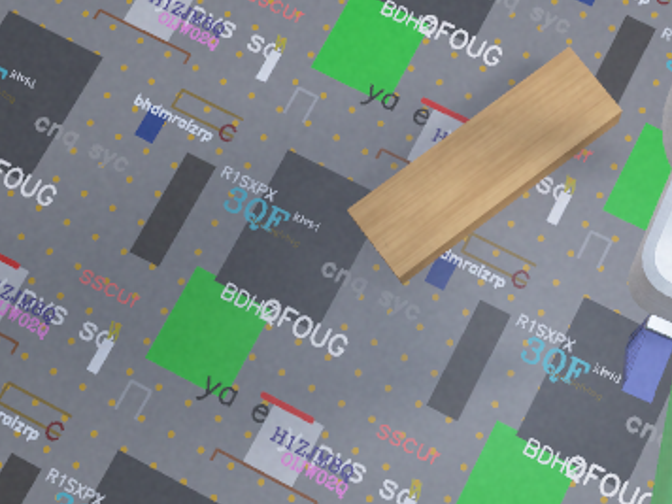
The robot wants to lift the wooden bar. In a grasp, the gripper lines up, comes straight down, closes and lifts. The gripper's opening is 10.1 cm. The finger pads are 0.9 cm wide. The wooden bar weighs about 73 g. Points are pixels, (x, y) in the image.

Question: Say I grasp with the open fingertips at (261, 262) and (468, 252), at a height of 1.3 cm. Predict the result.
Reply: It slips out as the fingers close.
